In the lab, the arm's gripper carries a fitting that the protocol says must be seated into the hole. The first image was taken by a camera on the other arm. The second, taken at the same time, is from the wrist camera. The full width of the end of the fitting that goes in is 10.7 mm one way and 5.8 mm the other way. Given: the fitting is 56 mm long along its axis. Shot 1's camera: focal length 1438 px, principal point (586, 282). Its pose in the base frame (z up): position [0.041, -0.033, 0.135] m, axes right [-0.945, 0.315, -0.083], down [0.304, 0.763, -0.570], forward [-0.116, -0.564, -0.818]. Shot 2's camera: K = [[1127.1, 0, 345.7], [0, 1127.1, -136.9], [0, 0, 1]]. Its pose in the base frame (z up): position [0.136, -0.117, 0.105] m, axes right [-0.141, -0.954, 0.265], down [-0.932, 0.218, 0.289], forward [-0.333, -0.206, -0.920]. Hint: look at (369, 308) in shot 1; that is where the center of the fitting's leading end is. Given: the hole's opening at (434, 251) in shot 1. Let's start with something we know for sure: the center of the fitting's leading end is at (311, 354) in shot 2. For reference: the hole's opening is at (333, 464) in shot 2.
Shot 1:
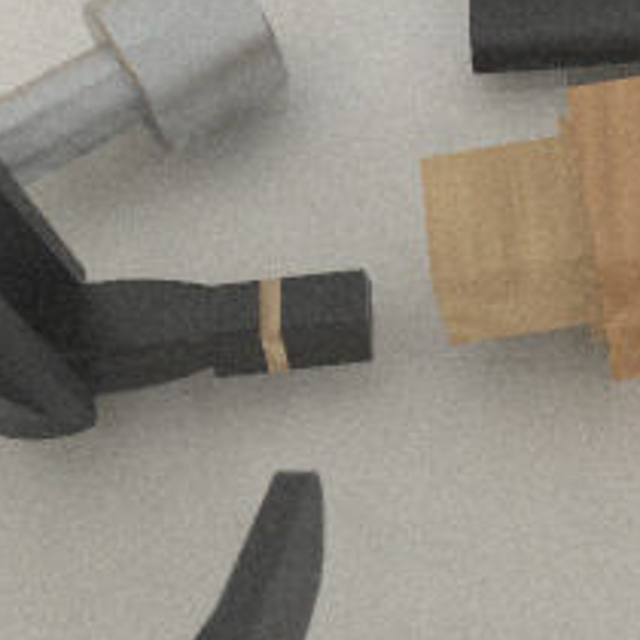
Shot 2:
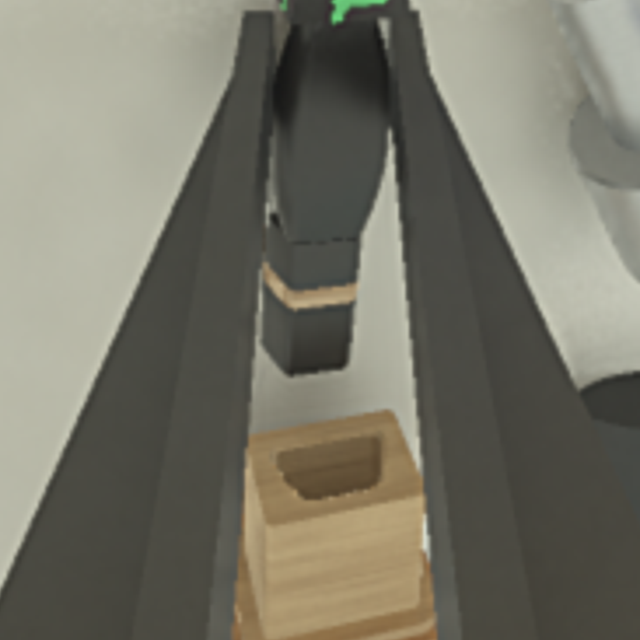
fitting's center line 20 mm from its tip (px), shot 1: (186, 328)
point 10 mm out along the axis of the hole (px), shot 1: (341, 266)
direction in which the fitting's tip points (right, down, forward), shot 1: [0.99, -0.11, 0.04]
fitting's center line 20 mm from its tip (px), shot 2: (323, 200)
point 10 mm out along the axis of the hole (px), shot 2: (336, 386)
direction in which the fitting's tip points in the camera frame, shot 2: [-0.07, 0.94, 0.33]
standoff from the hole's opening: 8.5 mm
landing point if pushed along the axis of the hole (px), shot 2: (309, 418)
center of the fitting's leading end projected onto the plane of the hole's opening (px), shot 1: (446, 295)
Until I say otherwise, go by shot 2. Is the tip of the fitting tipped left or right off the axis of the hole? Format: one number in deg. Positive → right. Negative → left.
-2
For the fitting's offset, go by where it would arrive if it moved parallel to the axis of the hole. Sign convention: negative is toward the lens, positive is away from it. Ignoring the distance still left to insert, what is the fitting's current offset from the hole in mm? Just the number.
6.3
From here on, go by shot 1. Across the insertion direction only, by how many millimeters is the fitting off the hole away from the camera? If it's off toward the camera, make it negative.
+4.9 mm
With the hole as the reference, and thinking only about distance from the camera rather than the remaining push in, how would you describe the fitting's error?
Further from the camera than the target
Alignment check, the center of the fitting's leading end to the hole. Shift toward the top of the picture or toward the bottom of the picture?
up
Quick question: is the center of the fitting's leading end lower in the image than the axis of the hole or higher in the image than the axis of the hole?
lower
